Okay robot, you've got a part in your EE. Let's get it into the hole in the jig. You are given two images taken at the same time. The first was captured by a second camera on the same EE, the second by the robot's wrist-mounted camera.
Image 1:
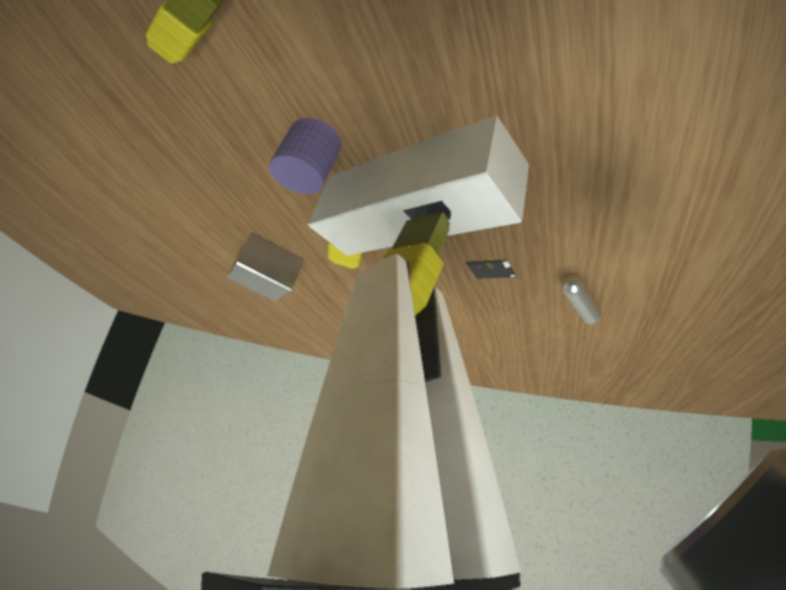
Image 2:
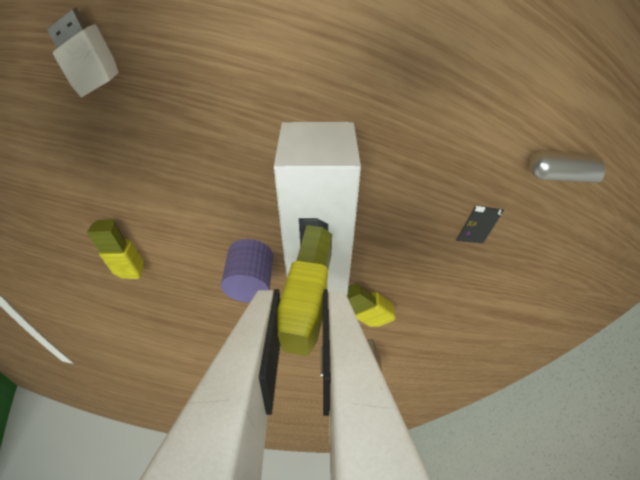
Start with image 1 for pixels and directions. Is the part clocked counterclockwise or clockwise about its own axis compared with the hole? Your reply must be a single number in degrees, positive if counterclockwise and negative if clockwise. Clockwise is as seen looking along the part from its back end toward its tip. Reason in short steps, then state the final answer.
Across its tip, its midline runs from (424, 215) to (436, 233)
Matched to the hole, that would run from (424, 215) to (436, 233)
So it's rolled about 0°
=> 0
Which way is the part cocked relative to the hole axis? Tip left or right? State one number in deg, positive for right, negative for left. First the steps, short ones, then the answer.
Tip at (430, 224)
10 mm back along its center line: (420, 244)
If it were straight, that would be at (424, 247)
The difference has a component of 3.8 px left
At about 2.89 px/mm, that's 3.8 / 2.89 = 1.3 mm
Its back end leans asin(1.3 / 10) = 7° that way, so its tip points right
=> 7
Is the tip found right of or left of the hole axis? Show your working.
Tip at (430, 224), hole at (429, 213)
Gap along the axis ≈ 3.2 mm
Pushed straight in, it lands at (432, 217)
Its miss has a component of 3.9 px right
Scale that way ≈ 2.77 px/mm
Offset = 3.9 / 2.77 = 1.4 mm
=> right
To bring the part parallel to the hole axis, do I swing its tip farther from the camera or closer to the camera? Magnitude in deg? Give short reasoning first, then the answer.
Tip at (430, 224)
10 mm back along its center line: (420, 244)
If it were straight, that would be at (424, 247)
The difference has a component of 1.9 px closer to the camera
At about 1.47 px/mm, that's 1.9 / 1.47 = 1.3 mm
Its back end leans asin(1.3 / 10) = 7° that way, so its tip points farther from the camera
=> 7° closer
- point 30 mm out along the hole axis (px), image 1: (408, 286)
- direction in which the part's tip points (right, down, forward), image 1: [0.38, -0.78, 0.50]
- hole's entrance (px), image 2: (313, 235)
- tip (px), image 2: (319, 242)
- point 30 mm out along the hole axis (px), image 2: (312, 308)
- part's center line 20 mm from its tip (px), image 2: (307, 289)
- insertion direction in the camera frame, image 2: [0.00, -0.74, 0.67]
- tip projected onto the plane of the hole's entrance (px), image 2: (319, 235)
